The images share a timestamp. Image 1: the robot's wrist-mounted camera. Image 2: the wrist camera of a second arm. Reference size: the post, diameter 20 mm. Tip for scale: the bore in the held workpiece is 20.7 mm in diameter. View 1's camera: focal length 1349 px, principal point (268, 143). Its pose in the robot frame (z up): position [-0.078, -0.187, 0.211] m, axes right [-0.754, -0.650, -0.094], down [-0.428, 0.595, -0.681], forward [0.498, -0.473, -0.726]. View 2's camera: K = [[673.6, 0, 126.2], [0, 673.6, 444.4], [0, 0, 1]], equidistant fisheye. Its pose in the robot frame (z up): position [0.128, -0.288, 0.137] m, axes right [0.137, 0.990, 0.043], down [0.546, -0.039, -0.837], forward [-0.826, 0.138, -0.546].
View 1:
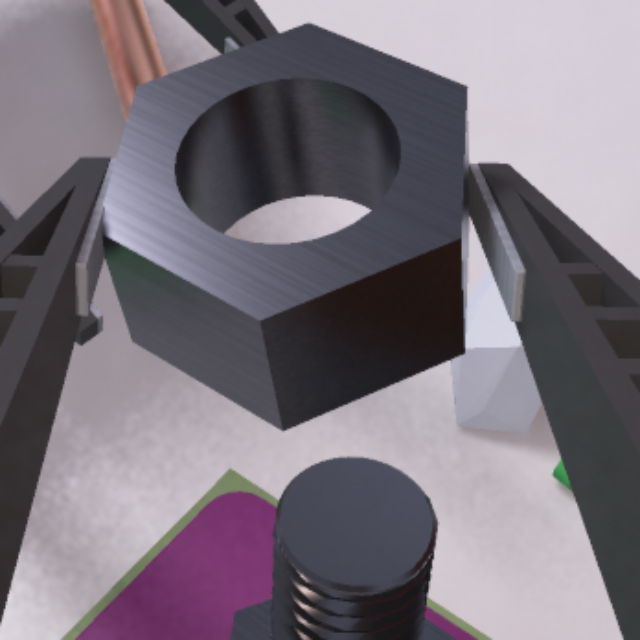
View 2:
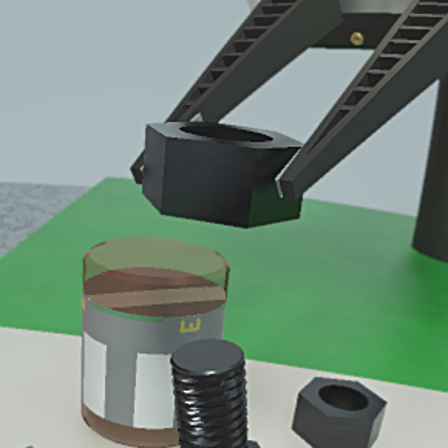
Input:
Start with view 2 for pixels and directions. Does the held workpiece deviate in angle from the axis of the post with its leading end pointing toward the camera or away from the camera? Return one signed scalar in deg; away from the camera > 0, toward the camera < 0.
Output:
-1
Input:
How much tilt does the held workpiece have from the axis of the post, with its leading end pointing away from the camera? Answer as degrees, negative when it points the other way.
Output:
-1
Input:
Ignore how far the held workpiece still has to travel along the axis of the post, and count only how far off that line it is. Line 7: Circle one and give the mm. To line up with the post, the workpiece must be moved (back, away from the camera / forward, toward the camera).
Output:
Back, away from the camera, 4.2 mm
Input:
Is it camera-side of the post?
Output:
Yes.
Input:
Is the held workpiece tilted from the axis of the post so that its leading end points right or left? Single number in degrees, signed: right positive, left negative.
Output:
-10
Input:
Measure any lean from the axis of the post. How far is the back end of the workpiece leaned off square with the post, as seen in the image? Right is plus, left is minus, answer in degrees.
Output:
10°
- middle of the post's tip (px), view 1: (355, 518)
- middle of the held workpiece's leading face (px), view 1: (305, 273)
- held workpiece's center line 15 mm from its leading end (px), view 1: (289, 171)
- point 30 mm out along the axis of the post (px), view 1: (371, 345)
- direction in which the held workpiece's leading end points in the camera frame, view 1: [0.12, 0.69, 0.71]
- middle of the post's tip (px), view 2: (207, 354)
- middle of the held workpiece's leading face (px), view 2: (219, 205)
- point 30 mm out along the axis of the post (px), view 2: (197, 244)
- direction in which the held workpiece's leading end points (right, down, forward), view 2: [-0.05, 0.82, 0.57]
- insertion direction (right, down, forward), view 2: [0.13, 0.81, 0.57]
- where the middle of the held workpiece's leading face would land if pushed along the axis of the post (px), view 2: (230, 360)
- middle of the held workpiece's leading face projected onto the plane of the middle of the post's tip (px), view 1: (294, 518)
